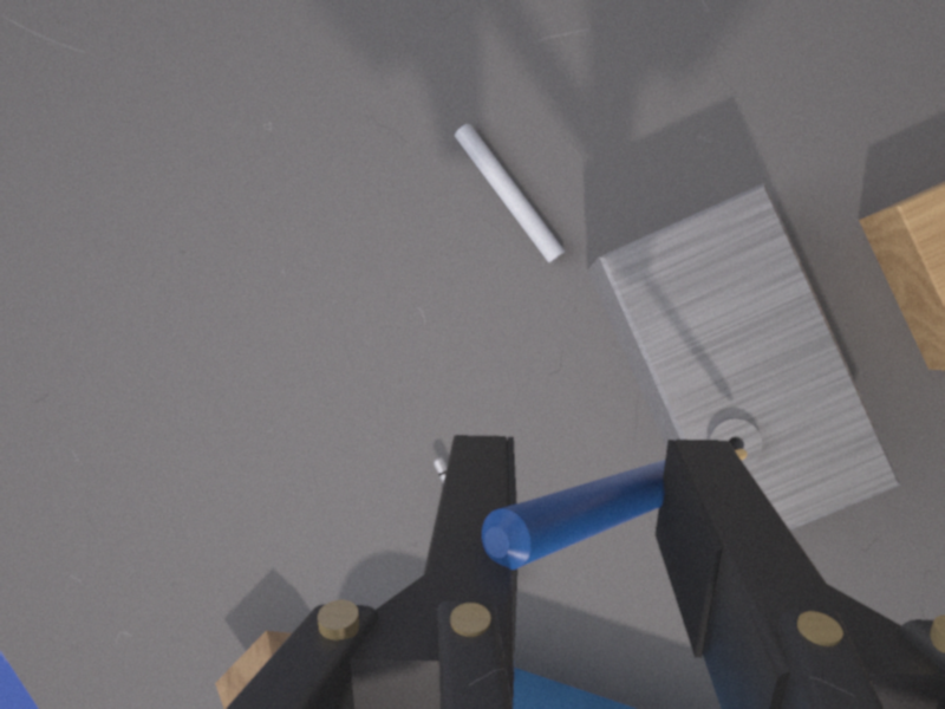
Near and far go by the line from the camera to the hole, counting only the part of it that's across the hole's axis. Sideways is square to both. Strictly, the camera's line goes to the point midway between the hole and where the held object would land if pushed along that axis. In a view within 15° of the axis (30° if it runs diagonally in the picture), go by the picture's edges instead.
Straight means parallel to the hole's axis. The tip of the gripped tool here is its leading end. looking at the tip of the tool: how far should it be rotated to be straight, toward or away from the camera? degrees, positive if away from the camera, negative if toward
-32°
